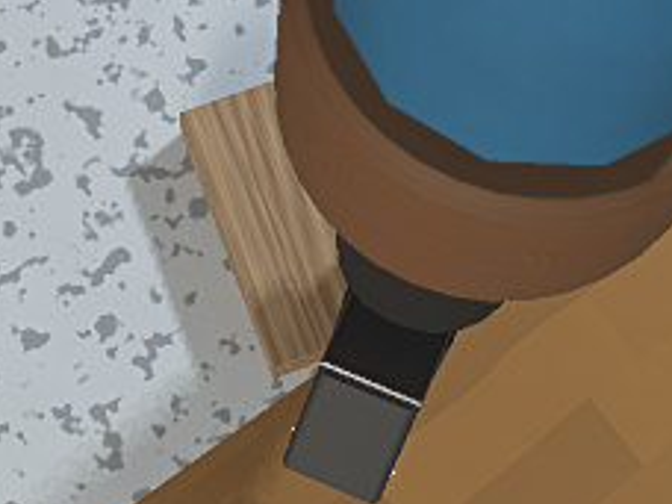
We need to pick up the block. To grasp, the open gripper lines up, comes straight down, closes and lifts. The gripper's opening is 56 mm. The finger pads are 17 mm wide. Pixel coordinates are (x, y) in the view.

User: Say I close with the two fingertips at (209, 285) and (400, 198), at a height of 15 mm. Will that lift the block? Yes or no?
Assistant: Yes
